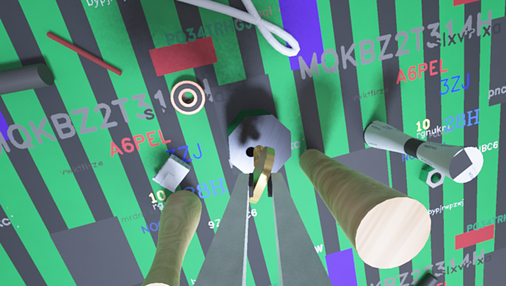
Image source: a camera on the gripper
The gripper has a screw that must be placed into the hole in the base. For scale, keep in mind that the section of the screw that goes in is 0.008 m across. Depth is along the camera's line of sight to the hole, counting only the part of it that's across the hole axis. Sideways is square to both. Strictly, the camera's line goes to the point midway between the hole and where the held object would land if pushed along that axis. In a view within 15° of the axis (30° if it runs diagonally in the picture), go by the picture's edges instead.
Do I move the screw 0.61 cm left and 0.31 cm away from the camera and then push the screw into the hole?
Not yet. Tilt the screw's tail end 12 degrees right and 6 degrees toward the camera, pivoting on its leading end. Then make that move, and slide it straight in.
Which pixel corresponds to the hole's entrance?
[251, 152]
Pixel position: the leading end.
[259, 149]
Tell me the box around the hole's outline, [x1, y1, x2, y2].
[245, 146, 256, 157]
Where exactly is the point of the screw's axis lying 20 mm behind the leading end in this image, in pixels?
[259, 163]
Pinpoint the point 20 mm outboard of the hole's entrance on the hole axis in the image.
[254, 160]
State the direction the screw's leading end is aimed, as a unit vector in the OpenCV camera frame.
[0.01, -0.42, 0.91]
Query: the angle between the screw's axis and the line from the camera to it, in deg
26
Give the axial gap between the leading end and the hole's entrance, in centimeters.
1.37
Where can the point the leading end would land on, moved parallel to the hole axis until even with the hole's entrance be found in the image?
[256, 144]
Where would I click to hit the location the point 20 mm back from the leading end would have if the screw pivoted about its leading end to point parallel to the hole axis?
[264, 158]
